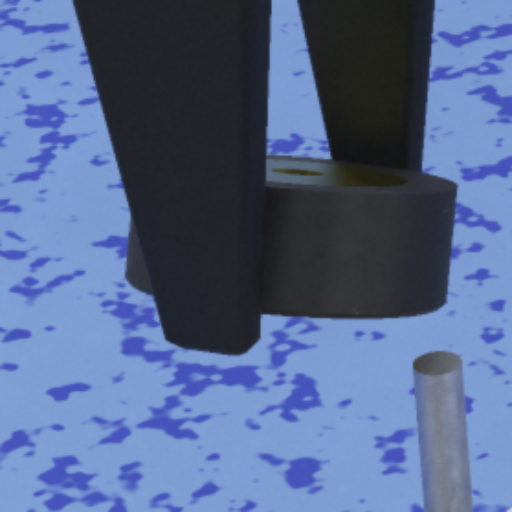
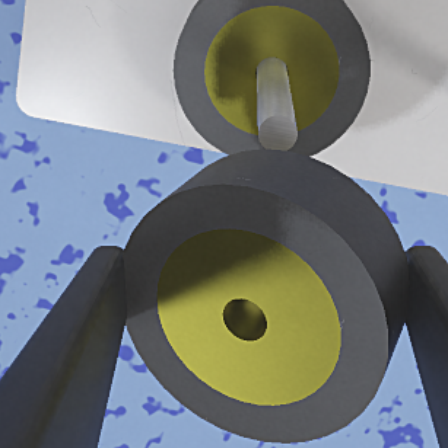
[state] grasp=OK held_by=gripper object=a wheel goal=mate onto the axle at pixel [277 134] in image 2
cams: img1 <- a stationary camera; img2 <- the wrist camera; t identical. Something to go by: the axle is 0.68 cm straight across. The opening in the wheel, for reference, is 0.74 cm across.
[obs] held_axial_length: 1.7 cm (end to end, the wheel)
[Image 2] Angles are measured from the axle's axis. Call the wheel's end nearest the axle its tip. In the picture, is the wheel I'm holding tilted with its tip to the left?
No

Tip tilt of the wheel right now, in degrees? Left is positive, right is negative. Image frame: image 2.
-22°

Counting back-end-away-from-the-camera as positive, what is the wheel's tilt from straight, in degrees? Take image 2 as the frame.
-2 degrees

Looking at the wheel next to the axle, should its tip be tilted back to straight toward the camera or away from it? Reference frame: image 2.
Its tip should be tilted back toward the camera.

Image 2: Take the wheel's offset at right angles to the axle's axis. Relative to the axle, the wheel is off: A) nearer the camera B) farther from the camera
B

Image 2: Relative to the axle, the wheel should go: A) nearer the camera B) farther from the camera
A
